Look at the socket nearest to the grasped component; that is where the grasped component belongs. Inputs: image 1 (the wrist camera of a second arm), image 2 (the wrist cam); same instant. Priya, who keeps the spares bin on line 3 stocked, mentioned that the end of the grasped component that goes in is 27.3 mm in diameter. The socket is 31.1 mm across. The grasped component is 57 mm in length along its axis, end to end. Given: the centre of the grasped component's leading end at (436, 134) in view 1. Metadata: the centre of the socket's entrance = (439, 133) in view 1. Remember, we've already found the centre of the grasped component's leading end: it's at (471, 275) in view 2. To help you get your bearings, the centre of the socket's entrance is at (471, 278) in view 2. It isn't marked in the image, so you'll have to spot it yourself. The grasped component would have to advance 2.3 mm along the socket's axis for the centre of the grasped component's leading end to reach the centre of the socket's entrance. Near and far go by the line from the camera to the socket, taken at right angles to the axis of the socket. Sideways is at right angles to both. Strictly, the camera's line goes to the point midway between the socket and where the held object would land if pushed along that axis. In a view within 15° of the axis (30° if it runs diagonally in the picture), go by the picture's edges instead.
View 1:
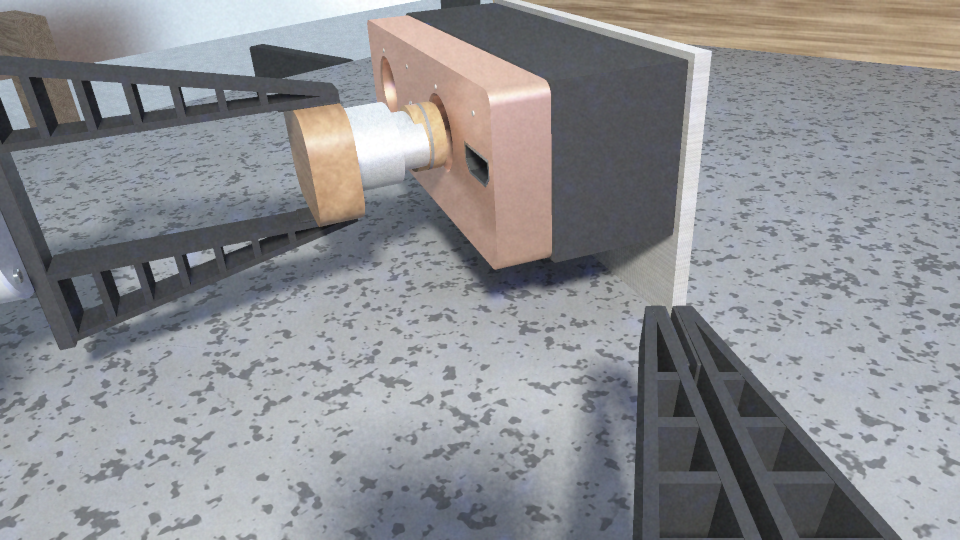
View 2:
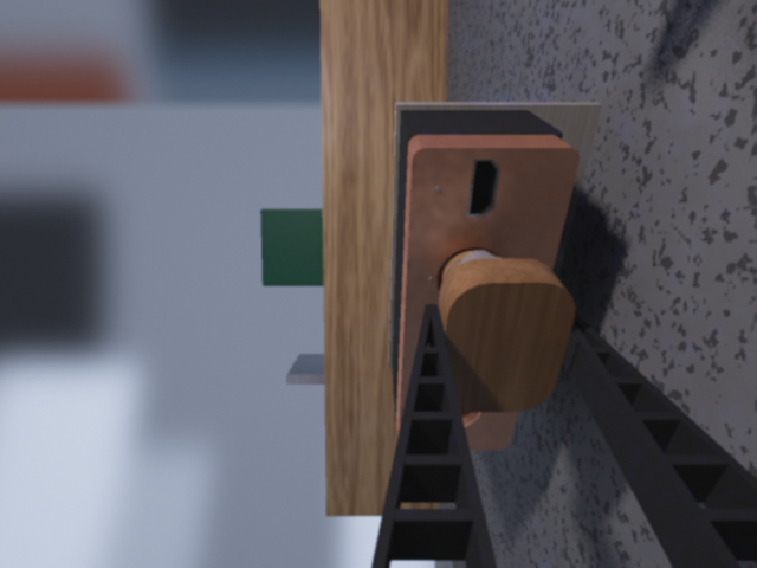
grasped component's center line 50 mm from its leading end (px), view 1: (317, 156)
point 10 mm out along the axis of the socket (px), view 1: (417, 137)
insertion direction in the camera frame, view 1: [0.94, -0.22, 0.28]
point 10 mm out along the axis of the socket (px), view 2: (475, 290)
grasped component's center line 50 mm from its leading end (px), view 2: (499, 341)
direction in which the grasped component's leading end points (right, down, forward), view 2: [-0.01, -0.50, 0.87]
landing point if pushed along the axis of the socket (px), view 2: (470, 273)
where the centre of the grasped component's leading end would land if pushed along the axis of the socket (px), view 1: (441, 133)
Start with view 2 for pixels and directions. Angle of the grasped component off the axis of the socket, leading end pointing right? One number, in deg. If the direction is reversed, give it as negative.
-1
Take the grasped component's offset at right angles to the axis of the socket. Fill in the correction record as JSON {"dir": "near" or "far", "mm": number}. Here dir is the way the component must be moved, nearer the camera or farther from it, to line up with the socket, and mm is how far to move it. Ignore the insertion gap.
{"dir": "far", "mm": 3.1}
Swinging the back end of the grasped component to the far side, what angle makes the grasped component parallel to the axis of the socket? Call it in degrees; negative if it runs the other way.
+1
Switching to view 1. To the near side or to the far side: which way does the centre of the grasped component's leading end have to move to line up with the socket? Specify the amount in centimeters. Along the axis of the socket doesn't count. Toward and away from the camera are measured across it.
far side, 0.31 cm
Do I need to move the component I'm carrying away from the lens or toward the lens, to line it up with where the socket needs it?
I need to move it away from the lens.
